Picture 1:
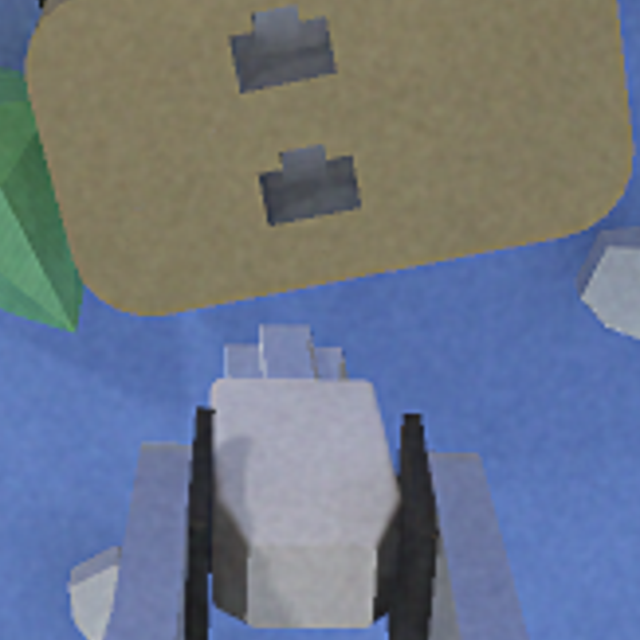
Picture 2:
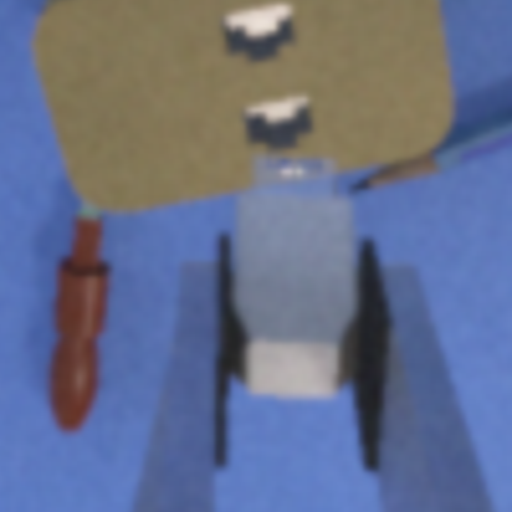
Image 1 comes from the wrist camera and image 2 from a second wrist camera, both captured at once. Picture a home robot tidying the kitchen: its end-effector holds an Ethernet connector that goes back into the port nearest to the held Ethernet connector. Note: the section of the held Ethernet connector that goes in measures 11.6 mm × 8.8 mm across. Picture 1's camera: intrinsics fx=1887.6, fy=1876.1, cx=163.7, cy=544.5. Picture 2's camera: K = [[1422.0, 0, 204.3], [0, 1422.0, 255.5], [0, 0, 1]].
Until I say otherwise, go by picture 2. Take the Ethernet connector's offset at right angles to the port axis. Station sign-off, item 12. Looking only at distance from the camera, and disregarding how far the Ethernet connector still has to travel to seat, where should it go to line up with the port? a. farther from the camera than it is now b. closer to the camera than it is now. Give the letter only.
b
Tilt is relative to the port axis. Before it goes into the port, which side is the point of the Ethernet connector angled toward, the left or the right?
It's angled toward the right.
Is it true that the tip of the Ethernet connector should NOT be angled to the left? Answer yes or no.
no
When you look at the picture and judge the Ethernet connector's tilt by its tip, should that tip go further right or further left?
The tip should go further left.
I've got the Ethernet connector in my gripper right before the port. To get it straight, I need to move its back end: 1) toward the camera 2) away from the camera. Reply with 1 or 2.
1
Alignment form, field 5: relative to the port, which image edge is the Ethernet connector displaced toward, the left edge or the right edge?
Right edge
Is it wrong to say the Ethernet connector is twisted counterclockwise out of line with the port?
Yes
